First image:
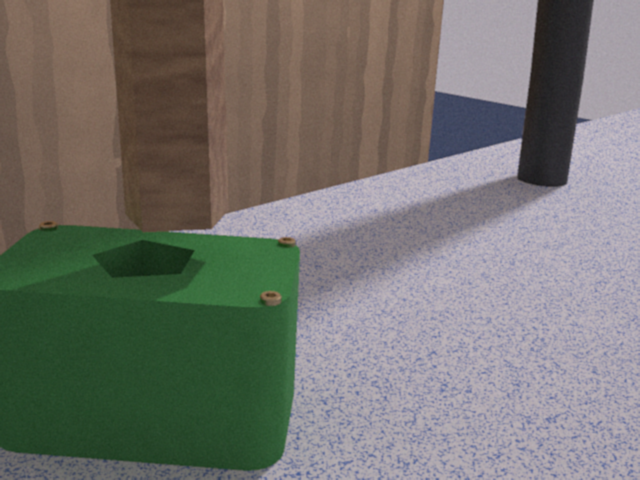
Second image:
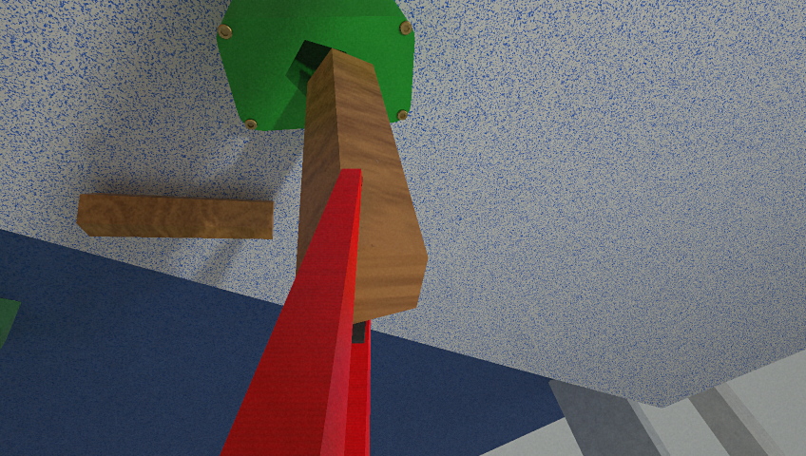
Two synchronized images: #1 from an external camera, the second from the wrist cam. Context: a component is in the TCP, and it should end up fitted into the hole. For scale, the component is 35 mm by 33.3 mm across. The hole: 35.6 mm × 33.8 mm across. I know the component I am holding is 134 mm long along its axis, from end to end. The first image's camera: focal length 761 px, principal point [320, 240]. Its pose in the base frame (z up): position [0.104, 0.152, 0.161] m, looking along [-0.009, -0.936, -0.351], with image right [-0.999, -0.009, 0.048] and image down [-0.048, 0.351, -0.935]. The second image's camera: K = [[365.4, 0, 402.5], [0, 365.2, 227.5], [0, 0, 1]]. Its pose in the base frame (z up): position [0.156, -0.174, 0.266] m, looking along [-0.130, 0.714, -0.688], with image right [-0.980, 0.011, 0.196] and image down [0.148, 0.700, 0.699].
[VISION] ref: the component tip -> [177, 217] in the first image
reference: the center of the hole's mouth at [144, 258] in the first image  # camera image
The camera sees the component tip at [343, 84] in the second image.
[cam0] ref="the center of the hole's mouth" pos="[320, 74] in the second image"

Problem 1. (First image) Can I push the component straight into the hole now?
No. Swing the component's tail end 2 degrees closer to the camera, pivoting on its tip. Twist it 5 degrees counterclockwise, as seen from its tail end. Move the component 11 mm left and 2 mm farther from the camera. Then slide it straight in.
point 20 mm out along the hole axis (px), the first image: [143, 203]
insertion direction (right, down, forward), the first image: [-0.05, 0.94, 0.35]
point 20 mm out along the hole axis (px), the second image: [321, 90]
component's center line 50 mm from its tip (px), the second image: [349, 131]
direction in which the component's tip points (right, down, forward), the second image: [-0.16, -0.68, 0.71]
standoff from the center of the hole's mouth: 16 mm
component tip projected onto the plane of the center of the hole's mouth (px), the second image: [341, 72]
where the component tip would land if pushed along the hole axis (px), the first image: [178, 260]
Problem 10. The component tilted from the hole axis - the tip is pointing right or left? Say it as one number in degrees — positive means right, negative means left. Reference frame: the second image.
2
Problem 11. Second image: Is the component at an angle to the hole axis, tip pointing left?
no
